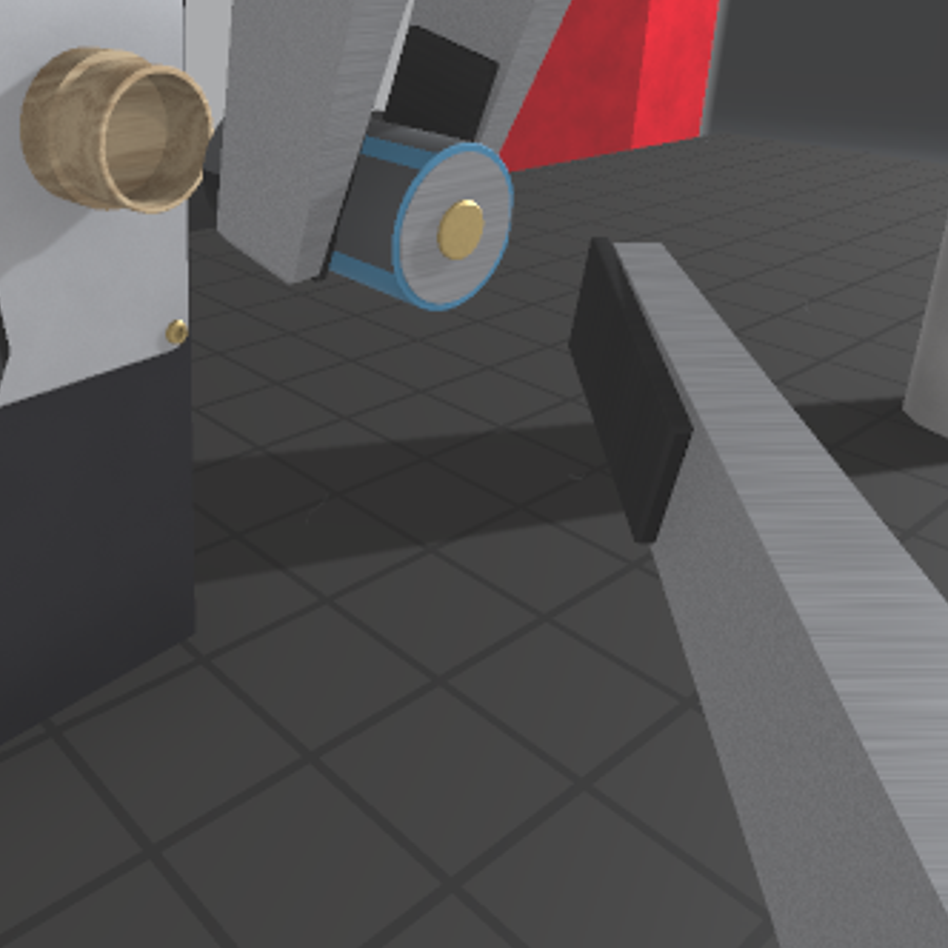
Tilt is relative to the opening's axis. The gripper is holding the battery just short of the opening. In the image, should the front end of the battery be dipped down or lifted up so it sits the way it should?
down
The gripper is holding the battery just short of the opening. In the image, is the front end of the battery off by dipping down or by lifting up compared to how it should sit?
up
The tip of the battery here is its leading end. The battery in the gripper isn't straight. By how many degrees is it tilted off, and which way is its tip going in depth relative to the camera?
7.1°, tip away from the camera
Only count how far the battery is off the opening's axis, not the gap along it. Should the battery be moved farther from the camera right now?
Yes
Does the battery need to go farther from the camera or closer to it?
Farther from the camera, by 5.2 mm.
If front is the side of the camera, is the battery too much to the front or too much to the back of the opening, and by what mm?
Too much to the front, 5.2 mm.
